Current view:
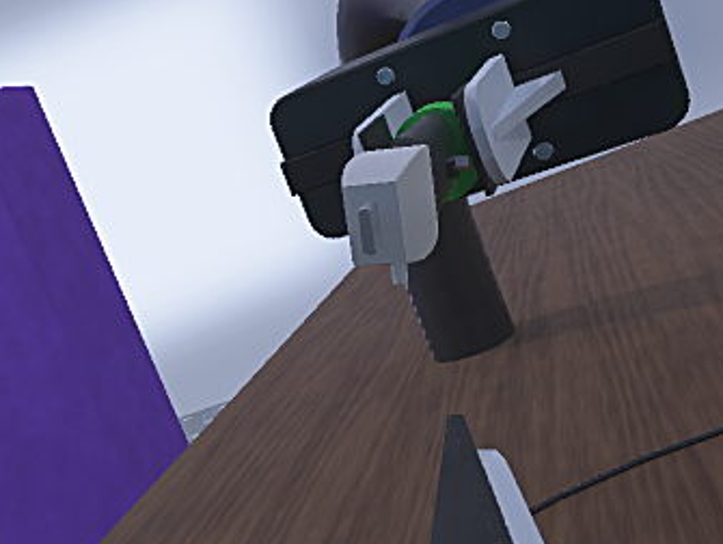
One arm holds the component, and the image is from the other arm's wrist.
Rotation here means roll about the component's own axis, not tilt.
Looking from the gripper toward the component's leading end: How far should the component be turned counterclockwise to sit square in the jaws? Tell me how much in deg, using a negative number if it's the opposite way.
-13
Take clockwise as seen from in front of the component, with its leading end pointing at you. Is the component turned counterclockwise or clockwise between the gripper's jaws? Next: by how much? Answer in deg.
13° clockwise
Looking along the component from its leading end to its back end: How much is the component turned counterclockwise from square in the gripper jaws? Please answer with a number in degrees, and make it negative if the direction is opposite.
-13
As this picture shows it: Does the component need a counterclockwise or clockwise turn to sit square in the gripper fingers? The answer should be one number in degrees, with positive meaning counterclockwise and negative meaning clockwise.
13
